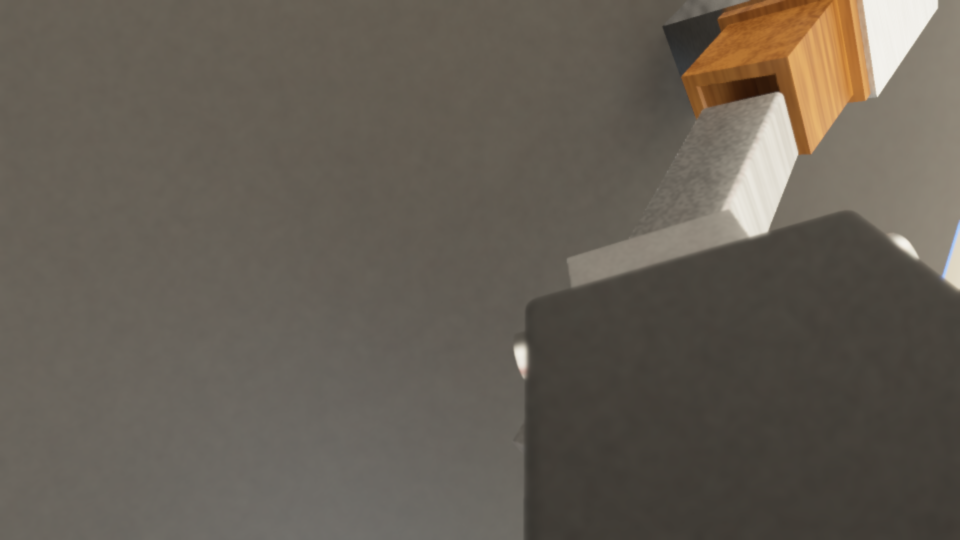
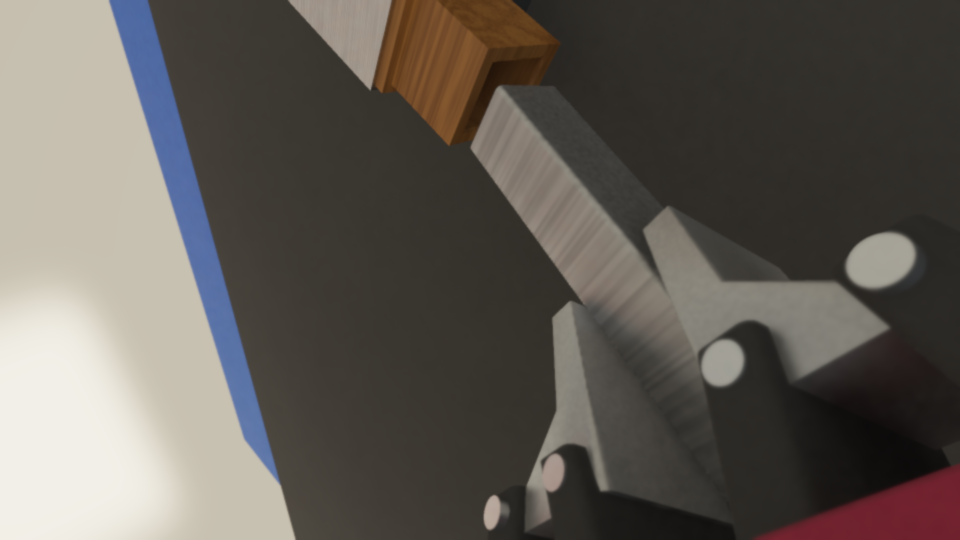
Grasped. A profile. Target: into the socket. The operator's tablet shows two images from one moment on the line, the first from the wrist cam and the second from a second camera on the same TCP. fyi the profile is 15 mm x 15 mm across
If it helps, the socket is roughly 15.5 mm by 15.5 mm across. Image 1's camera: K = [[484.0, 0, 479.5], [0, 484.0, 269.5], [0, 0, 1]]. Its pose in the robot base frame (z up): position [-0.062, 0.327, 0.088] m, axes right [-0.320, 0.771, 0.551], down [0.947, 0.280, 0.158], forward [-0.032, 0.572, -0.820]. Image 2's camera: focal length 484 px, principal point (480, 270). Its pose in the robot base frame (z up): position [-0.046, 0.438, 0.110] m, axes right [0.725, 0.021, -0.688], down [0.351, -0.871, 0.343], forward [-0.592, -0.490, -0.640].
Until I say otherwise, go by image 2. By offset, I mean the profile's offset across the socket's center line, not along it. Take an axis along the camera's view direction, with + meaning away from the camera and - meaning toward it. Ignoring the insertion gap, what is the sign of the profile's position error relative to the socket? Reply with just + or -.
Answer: -
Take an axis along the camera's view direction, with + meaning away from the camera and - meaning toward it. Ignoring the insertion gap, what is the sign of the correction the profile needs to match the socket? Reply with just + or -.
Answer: +
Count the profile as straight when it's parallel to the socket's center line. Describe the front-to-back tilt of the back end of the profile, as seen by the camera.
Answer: Leaning toward the camera
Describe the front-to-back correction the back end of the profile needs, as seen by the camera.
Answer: Leaning away from the camera
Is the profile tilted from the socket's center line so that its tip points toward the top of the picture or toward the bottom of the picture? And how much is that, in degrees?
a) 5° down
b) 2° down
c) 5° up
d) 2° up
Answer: c
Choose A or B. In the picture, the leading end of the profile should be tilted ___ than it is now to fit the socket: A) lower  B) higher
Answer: A
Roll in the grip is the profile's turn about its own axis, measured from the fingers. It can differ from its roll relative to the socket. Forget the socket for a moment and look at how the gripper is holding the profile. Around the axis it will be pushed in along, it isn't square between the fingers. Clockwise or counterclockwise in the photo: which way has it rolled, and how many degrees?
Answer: counterclockwise, 11 degrees
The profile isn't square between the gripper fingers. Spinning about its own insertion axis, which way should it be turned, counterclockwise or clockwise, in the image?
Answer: clockwise
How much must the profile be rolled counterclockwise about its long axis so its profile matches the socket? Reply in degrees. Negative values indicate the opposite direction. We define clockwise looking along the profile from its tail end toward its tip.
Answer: 0
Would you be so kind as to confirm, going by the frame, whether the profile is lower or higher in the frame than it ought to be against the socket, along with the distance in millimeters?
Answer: Lower, 2.2 mm
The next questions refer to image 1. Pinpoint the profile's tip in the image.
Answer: (748, 132)
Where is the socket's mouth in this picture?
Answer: (743, 114)
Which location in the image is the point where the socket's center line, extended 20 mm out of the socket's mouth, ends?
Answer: (695, 174)
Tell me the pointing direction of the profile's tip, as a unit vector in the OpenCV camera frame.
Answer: [0.53, -0.72, 0.44]
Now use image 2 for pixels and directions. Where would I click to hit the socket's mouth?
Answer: (504, 94)
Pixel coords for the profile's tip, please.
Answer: (512, 118)
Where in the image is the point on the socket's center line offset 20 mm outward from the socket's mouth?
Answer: (569, 157)
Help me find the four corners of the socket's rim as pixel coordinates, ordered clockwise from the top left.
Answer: (493, 63), (544, 58), (513, 120), (465, 130)
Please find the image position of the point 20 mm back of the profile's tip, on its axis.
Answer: (569, 189)
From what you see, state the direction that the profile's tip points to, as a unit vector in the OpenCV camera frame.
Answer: [-0.49, -0.77, 0.40]
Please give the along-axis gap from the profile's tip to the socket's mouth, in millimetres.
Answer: 6.9
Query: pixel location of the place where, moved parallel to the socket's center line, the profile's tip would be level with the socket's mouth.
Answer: (490, 97)
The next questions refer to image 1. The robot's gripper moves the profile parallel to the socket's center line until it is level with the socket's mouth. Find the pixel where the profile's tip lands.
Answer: (764, 112)
